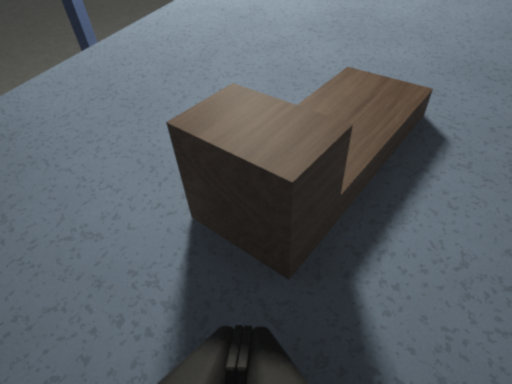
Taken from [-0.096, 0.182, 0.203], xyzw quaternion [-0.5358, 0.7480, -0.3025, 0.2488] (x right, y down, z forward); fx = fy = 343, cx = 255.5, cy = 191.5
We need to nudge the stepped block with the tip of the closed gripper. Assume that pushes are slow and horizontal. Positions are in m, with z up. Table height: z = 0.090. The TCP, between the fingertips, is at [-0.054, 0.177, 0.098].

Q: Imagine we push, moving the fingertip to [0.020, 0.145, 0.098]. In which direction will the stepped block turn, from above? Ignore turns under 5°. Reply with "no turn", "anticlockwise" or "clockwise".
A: clockwise
